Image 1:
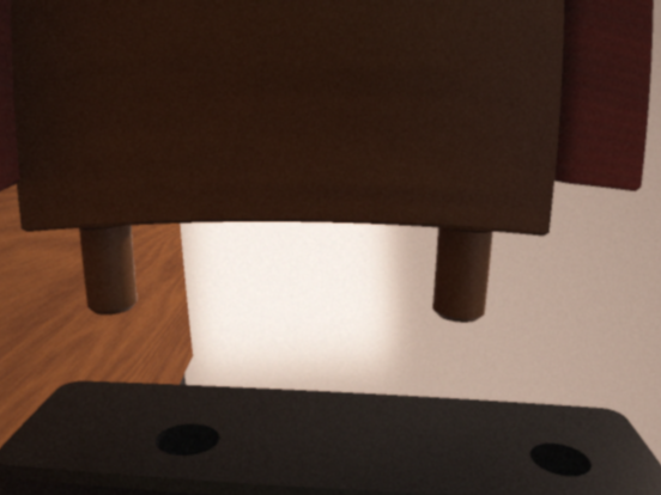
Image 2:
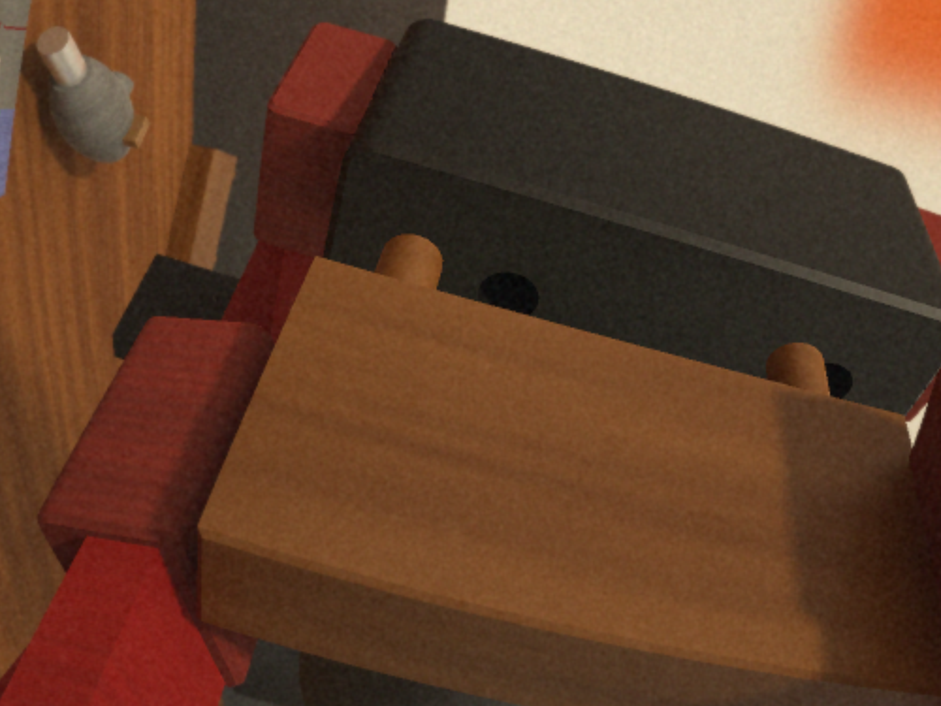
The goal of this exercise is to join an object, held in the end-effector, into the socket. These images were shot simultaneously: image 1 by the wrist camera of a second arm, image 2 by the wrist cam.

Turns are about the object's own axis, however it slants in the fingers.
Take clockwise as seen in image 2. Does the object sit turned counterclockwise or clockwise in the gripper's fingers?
clockwise
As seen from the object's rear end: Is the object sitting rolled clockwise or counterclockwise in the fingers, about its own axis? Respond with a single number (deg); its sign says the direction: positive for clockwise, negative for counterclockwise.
16.3
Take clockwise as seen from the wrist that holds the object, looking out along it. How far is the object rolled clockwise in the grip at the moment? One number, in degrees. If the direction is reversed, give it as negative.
16.3
